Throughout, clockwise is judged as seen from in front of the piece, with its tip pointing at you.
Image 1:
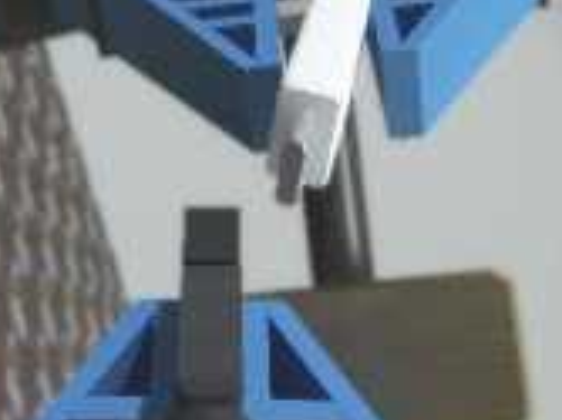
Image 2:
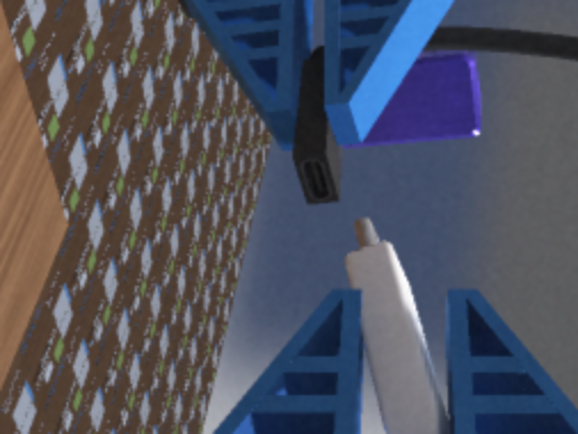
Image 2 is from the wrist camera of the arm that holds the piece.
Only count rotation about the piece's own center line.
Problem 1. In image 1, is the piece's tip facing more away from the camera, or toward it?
toward
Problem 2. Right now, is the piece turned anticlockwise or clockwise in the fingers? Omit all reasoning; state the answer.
clockwise
